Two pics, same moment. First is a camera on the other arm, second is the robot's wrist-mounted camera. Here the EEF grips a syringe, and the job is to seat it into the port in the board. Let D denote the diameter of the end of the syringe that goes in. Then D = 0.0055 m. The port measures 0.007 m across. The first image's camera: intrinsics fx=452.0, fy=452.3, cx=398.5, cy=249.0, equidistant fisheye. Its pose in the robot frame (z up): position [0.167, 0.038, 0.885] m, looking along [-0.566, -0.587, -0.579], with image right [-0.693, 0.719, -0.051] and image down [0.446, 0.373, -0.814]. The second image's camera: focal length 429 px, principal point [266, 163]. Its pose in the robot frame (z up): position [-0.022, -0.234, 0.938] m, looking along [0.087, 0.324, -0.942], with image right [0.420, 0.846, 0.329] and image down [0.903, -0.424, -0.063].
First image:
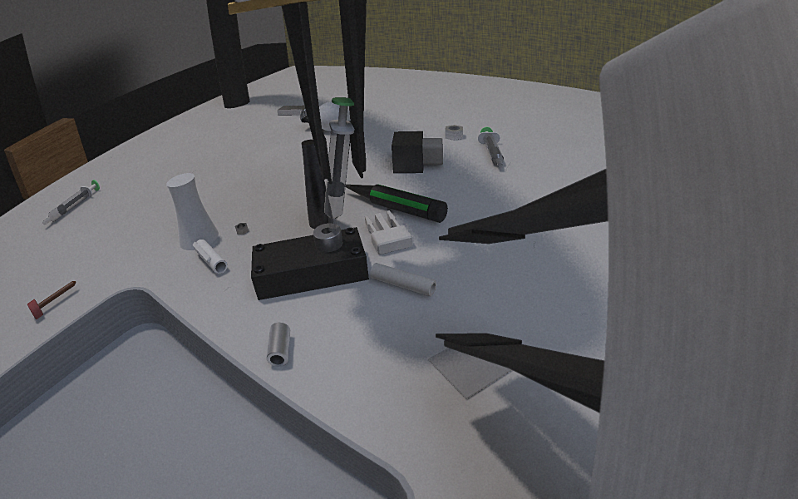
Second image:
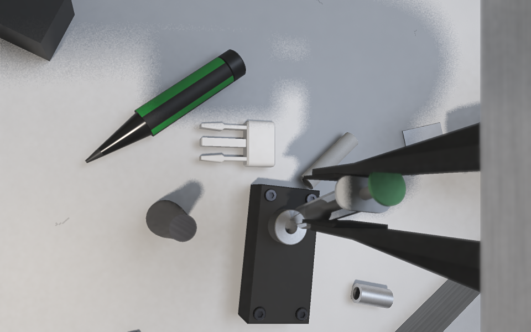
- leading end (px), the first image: [332, 229]
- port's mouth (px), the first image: [326, 230]
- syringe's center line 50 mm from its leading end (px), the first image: [338, 155]
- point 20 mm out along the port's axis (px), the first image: [322, 203]
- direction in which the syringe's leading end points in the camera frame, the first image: [-0.14, 0.84, 0.52]
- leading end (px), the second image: [294, 220]
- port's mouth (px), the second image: [291, 227]
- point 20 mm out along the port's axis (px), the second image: [307, 230]
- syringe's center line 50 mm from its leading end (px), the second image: [341, 203]
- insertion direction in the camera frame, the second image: [-0.33, 0.06, 0.94]
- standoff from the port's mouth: 0.06 cm
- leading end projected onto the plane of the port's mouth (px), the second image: [293, 220]
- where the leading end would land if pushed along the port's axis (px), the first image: [332, 230]
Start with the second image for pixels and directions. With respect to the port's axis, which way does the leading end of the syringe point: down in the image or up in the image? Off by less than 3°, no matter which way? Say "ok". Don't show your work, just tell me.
down
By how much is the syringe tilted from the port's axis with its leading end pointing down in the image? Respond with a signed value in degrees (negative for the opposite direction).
12
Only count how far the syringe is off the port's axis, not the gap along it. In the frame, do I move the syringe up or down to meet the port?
down
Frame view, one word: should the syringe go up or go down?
down
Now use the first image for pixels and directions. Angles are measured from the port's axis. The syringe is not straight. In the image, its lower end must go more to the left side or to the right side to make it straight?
right
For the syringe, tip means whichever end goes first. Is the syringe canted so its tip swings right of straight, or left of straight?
Left
